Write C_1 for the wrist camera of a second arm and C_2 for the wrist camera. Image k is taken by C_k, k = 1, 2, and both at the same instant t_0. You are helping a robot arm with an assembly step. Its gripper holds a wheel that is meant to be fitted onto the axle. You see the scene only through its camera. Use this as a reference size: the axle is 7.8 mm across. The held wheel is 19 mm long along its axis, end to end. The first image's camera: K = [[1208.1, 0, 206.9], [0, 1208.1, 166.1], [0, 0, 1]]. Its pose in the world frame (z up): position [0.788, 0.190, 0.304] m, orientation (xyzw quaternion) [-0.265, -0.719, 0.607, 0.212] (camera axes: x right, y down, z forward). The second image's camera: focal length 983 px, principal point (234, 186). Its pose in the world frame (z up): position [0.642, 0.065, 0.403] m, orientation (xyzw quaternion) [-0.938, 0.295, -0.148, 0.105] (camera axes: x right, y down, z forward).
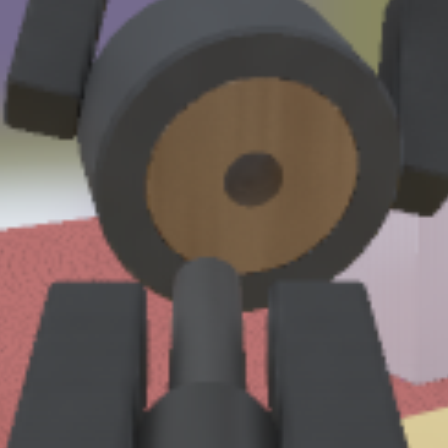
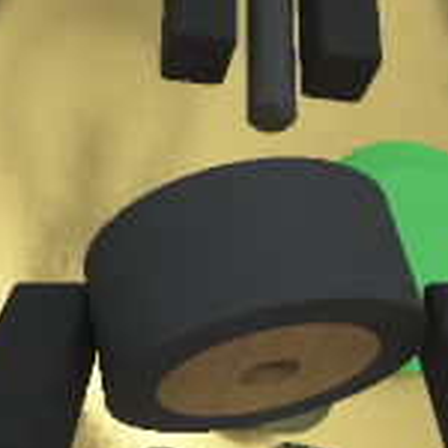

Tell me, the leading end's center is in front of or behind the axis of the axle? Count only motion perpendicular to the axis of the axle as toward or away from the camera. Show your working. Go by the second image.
The second image: leading end at (236, 240), axle at (271, 124)
The first image: leading end at (253, 179), axle at (207, 282)
Let g be the gap along the axis, d the offset away from the second image's camera, and s the offset to the right in the second image
s ≈ -5.1 mm
In the second image it looks 15.8 mm out along the axis: 0.84 g + 0.54 d + 0.01 s = 15.8
In the first image it looks 13.5 mm out along the axis: 0.46 g - 0.87 d + 0.2 s = 13.5
Solving: g = 22.1 mm, d = -5.0 mm
Answer: in front

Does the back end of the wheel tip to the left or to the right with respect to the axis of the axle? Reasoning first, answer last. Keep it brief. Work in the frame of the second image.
Leading end at (236, 240)
10 mm back along its center line: (252, 306)
If it were straight, that would be at (236, 308)
The difference has a component of 16.8 px to the right
At about 7.57 px/mm, that's 16.8 / 7.57 = 2.2 mm
Its back end leans asin(2.2 / 10) = 13° that way, so its leading end points to the left
Answer: right
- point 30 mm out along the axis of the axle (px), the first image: (207, 183)
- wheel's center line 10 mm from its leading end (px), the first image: (236, 148)
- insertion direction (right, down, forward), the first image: [0.00, 0.37, -0.93]
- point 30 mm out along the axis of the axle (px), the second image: (273, 308)
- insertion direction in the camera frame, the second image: [0.01, -0.87, 0.49]
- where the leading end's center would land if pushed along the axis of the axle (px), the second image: (237, 105)
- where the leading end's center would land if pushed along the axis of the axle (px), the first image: (260, 252)

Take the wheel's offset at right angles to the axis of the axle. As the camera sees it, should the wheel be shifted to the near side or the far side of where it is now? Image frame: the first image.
the far side

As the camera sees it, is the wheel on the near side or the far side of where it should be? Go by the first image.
the near side
